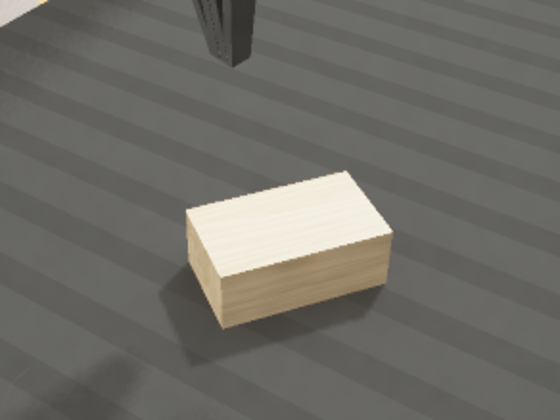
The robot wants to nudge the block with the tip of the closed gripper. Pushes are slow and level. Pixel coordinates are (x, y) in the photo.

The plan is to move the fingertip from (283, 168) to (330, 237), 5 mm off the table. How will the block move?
It slides, and turns clockwise by about 30° (seen from above).
